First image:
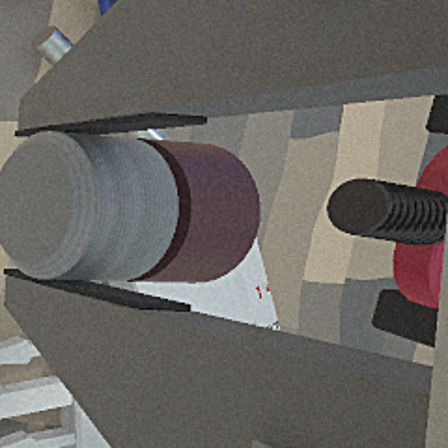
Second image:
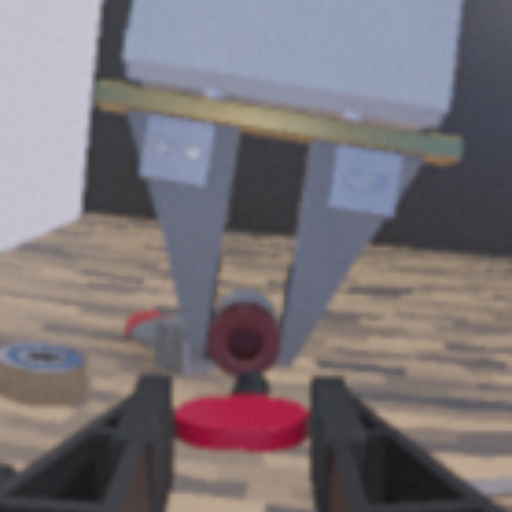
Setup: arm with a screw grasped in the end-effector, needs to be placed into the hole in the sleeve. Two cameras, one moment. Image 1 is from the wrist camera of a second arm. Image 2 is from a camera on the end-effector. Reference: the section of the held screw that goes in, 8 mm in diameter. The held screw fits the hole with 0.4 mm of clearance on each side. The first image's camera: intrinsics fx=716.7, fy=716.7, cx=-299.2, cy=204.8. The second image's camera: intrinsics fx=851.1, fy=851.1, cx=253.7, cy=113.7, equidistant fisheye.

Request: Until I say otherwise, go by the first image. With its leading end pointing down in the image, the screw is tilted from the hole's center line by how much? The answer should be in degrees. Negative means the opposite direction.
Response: -5

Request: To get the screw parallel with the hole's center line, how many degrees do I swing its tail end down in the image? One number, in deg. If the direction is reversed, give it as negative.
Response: -5

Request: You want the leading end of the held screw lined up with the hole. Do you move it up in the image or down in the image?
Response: down

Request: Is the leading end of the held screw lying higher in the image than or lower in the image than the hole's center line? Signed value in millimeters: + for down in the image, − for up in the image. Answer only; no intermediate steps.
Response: -2.1

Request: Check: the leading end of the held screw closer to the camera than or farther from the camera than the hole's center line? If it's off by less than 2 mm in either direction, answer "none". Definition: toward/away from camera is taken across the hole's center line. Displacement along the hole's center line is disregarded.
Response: none

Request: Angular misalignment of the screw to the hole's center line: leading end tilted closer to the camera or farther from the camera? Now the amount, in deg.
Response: 1° farther
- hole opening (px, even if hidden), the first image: [194, 213]
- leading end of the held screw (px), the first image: [355, 206]
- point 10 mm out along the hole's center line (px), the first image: [257, 216]
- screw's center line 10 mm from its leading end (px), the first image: [412, 215]
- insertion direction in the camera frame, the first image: [-0.97, -0.05, -0.22]
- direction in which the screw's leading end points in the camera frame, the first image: [-0.97, -0.13, -0.21]
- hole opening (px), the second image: [244, 345]
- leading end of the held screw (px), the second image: [252, 387]
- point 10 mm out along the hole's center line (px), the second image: [243, 358]
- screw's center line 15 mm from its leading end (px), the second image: [245, 411]
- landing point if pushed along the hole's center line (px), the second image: [252, 349]
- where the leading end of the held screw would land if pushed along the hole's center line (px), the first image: [191, 196]
